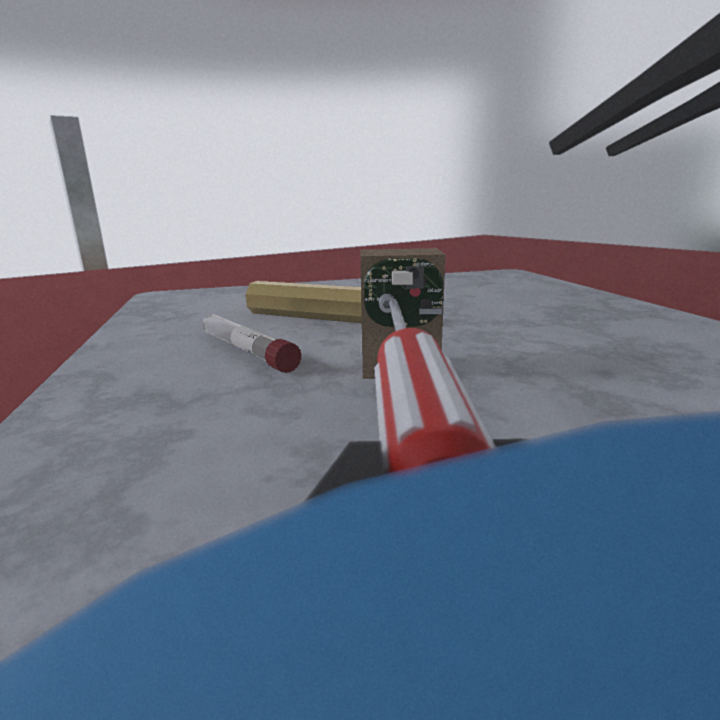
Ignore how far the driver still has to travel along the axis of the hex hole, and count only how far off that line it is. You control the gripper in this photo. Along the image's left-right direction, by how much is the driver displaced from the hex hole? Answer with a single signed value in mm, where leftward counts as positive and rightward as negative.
-2.2 mm
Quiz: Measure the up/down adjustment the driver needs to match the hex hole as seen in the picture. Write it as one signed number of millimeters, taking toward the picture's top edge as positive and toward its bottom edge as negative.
-1.7 mm
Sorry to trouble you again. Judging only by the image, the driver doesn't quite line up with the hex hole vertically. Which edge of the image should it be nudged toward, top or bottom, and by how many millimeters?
Bottom, 1.7 mm
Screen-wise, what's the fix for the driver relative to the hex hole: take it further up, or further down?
Take it further down on the screen.
